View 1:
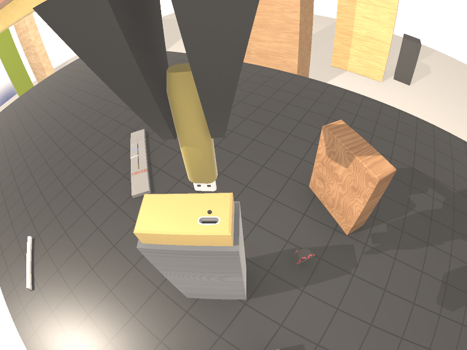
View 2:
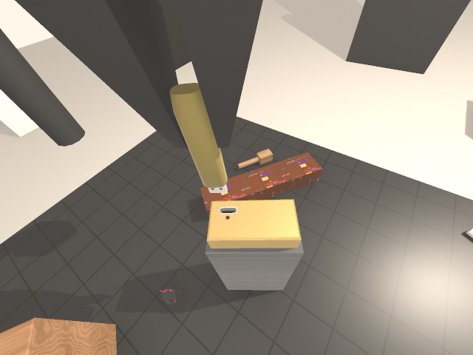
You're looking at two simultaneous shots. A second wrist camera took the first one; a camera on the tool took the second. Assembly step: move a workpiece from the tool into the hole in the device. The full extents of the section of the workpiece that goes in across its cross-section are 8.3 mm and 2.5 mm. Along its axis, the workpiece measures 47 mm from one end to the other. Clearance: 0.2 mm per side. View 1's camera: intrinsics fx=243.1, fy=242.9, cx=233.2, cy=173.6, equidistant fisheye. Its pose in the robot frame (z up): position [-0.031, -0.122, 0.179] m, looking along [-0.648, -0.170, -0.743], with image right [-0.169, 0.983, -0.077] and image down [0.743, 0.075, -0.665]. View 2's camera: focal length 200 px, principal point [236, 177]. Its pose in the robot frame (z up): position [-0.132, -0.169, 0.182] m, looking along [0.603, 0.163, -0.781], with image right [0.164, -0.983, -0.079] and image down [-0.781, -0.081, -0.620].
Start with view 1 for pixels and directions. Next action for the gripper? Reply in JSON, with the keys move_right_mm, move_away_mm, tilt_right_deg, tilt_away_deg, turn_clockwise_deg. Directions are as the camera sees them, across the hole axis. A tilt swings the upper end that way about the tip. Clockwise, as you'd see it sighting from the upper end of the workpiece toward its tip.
{"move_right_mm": -2.3, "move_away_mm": -0.8, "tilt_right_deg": -2, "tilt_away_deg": 1, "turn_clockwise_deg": -2}

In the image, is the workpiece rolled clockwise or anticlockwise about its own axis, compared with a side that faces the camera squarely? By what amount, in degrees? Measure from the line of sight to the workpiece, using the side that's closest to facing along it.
17.0° clockwise
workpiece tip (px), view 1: [205, 188]
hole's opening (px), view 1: [208, 220]
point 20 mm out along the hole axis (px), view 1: [200, 192]
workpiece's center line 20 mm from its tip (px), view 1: [197, 148]
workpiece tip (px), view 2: [218, 190]
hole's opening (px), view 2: [228, 210]
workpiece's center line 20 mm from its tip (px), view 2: [208, 160]
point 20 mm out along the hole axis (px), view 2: [223, 188]
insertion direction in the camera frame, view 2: [0.08, 0.62, 0.78]
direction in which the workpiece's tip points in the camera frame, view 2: [0.12, 0.62, 0.78]
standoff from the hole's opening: 21 mm
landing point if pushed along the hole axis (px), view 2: [224, 212]
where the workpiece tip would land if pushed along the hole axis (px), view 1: [213, 217]
